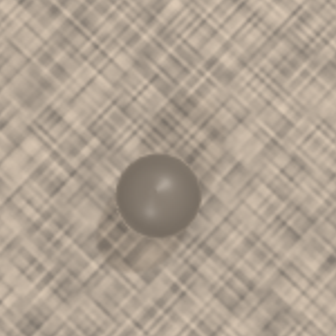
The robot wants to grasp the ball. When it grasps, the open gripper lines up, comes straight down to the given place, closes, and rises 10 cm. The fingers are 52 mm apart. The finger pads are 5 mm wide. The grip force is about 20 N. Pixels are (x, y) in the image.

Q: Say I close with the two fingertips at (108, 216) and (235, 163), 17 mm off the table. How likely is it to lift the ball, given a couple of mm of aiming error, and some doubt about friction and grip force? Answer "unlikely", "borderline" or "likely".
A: likely
